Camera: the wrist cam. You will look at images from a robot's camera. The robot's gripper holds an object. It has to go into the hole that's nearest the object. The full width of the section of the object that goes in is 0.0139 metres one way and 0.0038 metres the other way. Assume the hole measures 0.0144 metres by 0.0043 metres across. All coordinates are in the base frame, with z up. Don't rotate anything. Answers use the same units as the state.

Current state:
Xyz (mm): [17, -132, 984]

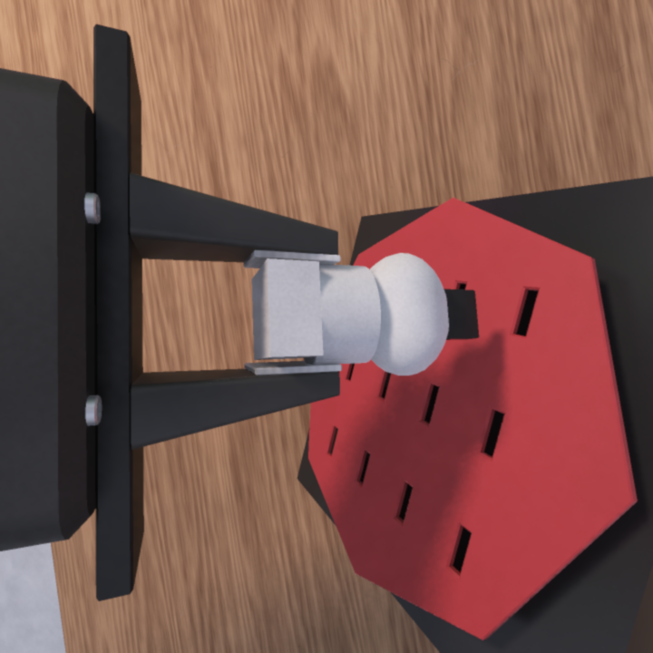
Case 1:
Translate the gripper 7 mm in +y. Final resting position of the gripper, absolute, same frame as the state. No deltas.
[17, -125, 984]
